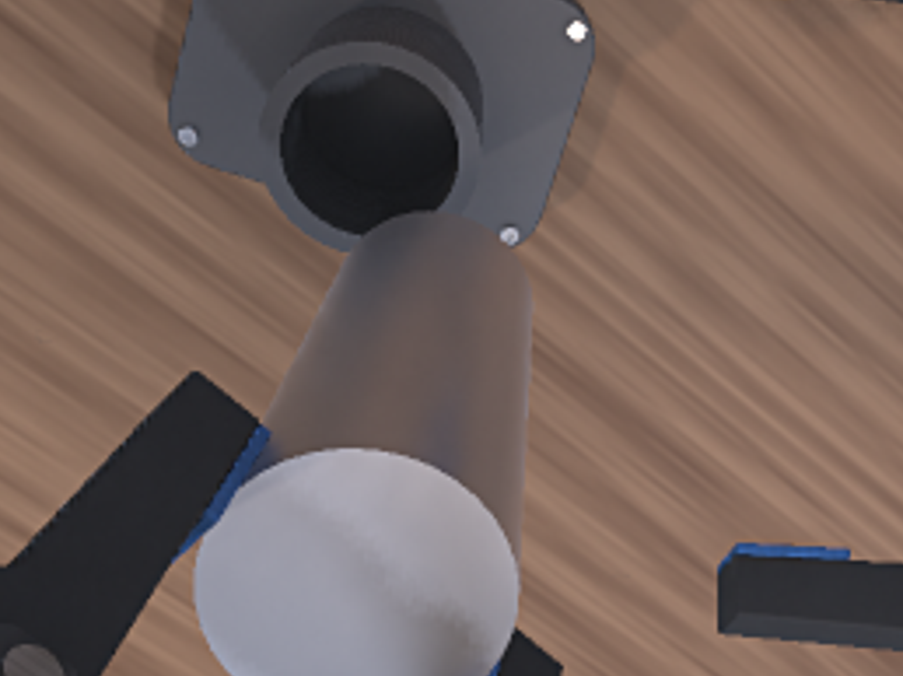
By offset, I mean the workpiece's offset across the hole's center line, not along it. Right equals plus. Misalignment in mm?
15.9 mm

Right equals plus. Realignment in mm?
-15.9 mm

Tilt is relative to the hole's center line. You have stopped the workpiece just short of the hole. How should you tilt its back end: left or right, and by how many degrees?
Right, 2.6°

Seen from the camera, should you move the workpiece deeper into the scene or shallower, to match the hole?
Shallower

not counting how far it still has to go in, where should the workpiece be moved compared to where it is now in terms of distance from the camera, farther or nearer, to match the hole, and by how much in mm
nearer, 12.2 mm
